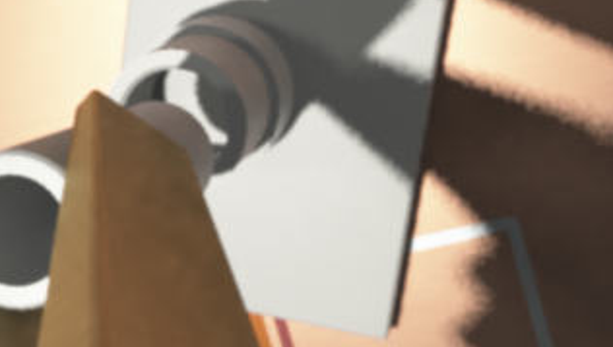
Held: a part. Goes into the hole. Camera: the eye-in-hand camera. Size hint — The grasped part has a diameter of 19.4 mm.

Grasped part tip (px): [157, 158]
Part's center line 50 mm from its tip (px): [65, 204]
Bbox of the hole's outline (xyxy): [121, 69, 227, 177]
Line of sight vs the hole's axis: 18°
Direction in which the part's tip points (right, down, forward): [0.27, -0.14, 0.95]
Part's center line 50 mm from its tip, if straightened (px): [60, 236]
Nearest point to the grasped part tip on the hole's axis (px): [145, 145]
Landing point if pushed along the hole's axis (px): [184, 136]
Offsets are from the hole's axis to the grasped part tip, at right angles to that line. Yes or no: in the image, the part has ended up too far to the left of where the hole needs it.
No
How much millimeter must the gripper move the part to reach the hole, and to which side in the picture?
2.1 mm to the left
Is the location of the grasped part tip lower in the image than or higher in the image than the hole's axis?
Lower
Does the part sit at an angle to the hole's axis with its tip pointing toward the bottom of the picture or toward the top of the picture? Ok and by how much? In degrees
Down, 5°
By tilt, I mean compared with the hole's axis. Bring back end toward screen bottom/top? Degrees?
Toward screen bottom, 5°
